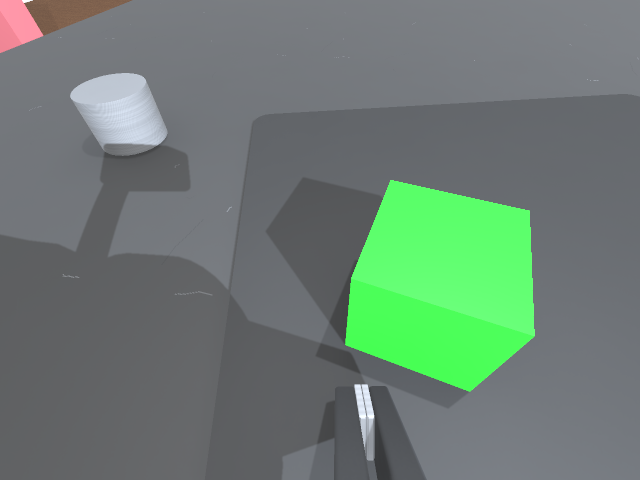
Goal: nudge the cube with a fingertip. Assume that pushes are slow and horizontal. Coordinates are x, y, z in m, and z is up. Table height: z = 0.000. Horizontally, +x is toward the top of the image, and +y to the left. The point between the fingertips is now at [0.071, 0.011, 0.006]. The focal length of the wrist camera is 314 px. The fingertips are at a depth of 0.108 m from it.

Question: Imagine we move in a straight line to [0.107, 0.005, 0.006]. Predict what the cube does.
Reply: It slides, and turns clockwise by about 25° (seen from above).
